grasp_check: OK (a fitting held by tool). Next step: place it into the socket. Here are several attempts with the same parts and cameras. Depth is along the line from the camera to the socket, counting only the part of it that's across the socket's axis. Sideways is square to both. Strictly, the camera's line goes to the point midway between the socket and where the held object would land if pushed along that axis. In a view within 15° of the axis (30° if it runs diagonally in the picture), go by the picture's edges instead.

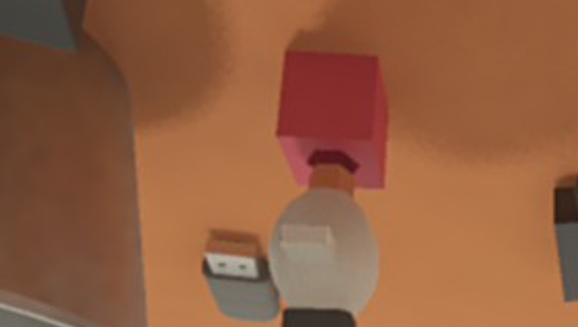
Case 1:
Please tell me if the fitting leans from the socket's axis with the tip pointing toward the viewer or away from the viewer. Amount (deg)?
0 deg
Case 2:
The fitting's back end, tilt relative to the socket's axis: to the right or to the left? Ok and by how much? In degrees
0 deg
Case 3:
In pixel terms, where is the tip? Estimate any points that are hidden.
(332, 175)
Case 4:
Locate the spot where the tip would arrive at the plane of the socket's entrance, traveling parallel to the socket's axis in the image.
(333, 164)

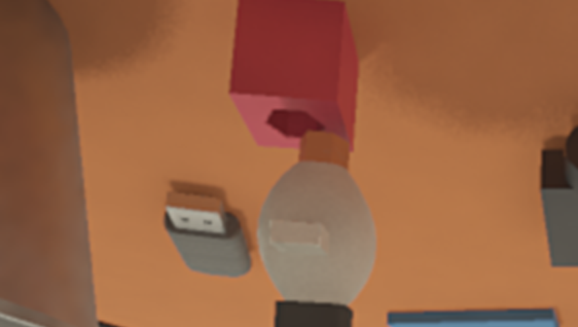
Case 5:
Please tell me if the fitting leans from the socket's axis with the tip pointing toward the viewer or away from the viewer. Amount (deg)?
8 deg toward
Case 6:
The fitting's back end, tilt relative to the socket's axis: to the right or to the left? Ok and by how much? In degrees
1 deg right
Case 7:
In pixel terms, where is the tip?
(325, 140)
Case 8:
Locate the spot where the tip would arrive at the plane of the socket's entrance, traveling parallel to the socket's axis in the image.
(325, 128)

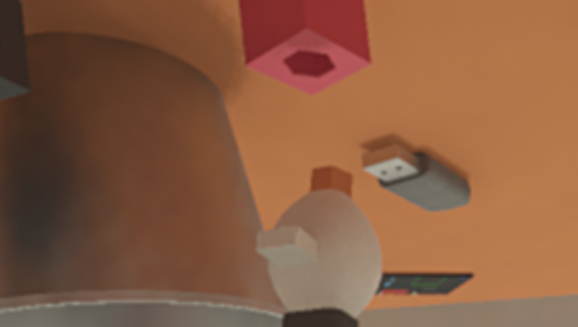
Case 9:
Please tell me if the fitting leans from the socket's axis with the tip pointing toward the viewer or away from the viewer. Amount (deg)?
10 deg away
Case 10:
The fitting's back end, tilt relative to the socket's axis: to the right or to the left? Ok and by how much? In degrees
10 deg left
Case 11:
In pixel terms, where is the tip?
(332, 177)
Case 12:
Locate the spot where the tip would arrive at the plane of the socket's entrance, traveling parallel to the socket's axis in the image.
(319, 65)

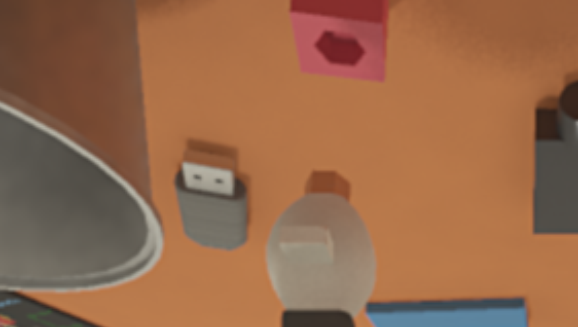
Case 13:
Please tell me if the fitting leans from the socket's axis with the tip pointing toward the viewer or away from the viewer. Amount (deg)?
1 deg away
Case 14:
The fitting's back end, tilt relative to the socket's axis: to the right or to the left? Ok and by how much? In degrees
1 deg right
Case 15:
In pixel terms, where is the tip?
(328, 181)
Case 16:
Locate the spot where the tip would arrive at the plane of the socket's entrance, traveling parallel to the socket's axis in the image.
(337, 57)

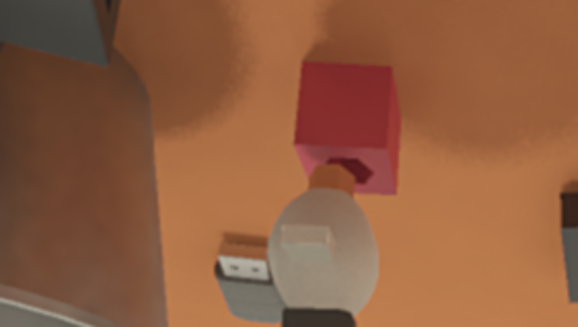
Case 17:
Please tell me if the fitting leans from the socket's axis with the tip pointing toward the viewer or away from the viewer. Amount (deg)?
0 deg
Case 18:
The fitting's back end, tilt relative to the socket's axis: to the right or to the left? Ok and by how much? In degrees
0 deg
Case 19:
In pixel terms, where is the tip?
(332, 175)
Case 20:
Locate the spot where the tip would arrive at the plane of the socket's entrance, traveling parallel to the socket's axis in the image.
(333, 159)
